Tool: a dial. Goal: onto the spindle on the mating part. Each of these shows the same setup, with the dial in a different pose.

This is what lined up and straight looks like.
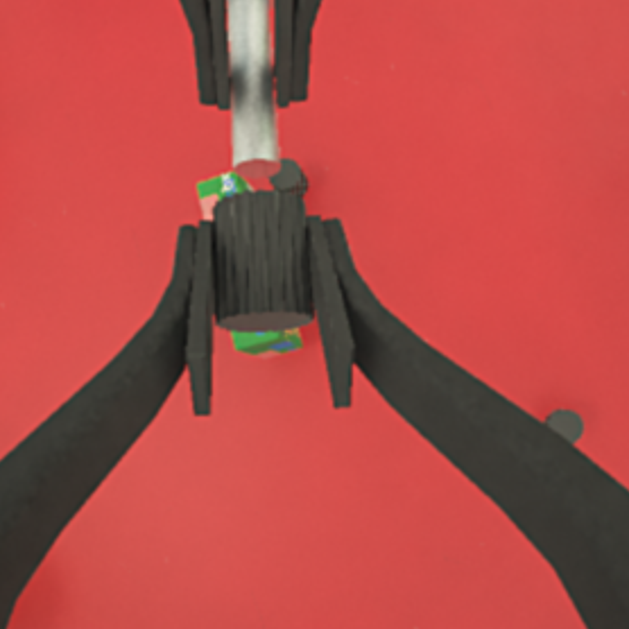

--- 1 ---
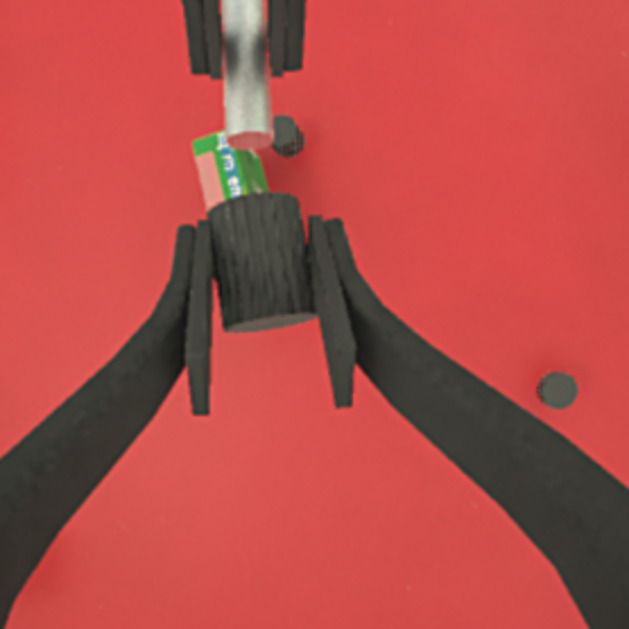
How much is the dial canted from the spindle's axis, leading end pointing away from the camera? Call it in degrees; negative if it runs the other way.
0

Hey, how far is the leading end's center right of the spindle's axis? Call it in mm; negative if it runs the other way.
0

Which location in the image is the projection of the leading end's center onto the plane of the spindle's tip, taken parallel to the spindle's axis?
[249, 148]

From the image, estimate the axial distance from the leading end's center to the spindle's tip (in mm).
11 mm

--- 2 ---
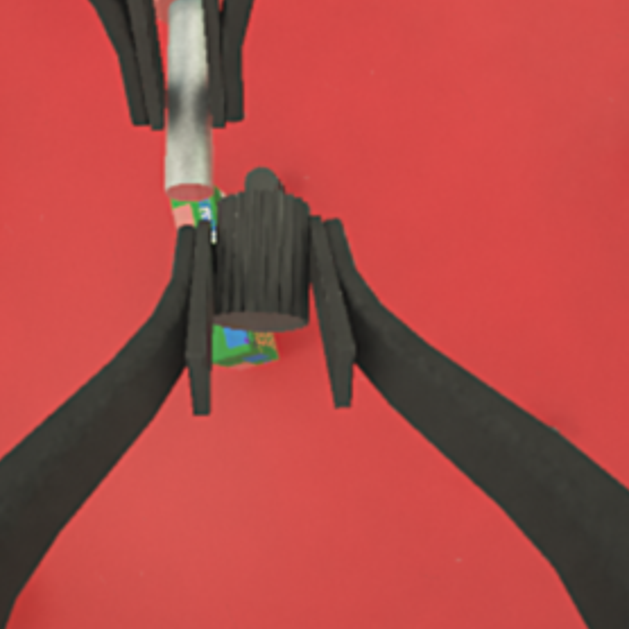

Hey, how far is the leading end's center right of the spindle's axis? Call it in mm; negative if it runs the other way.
13

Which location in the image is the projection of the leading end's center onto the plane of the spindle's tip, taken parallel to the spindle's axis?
[263, 196]

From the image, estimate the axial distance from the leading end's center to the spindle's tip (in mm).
2 mm
